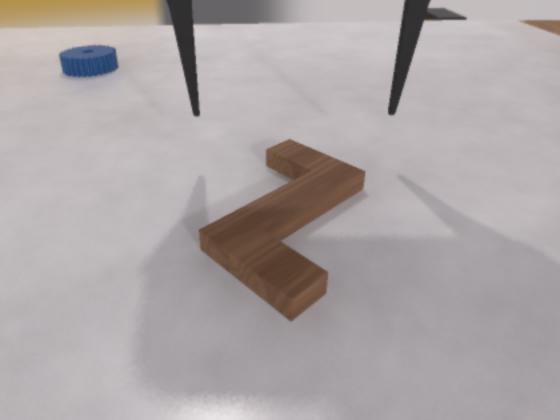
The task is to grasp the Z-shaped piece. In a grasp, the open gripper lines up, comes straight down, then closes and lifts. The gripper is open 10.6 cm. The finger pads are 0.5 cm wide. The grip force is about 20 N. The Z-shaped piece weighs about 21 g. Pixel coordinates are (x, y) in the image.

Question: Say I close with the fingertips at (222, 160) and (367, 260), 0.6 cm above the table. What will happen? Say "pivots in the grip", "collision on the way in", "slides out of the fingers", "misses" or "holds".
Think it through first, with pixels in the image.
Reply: Way in: clear.
The fingers overlap it by 0.5 cm from their tips.
Width at the pads: 2.0 cm
Once gripped, the pads press on it about 5° from head-on.
Weight: about 21 g
Center of mass: (290, 207), 0.2 cm horizontally from the middle of where it's gripped
The pads can hold that.
Answer: holds
